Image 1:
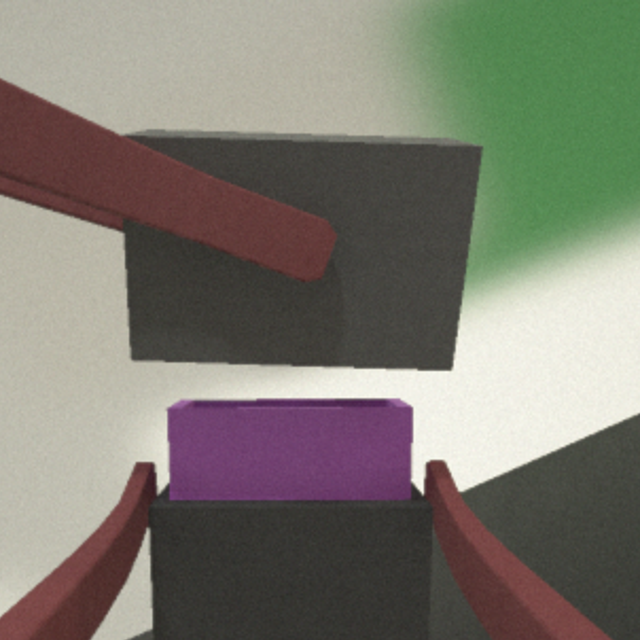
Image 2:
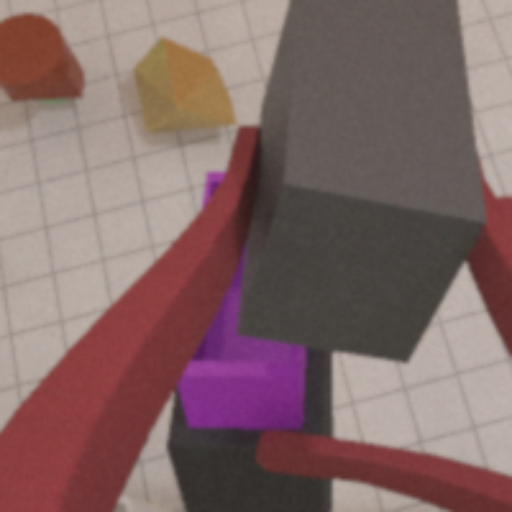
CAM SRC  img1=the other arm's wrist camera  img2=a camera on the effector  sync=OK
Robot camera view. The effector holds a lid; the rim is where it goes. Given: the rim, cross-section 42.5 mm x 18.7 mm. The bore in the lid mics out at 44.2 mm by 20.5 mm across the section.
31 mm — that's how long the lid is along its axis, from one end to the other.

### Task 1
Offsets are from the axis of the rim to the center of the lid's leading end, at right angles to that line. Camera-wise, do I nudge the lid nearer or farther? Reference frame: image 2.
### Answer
farther
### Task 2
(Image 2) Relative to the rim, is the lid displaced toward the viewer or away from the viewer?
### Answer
Toward the viewer
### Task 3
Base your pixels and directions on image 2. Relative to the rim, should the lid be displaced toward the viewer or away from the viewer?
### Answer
Away from the viewer
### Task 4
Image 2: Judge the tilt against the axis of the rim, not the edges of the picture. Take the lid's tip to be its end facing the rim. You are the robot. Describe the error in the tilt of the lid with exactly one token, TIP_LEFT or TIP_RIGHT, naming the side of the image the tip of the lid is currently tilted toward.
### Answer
TIP_LEFT
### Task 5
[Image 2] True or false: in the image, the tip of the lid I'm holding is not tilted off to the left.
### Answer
False
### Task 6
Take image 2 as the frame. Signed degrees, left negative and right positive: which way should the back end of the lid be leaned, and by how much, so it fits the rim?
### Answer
-15°
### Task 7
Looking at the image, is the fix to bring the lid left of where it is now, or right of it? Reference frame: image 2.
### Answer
The fix is to bring it left.
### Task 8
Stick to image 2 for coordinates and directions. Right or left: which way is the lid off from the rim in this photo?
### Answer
It's off to the right.
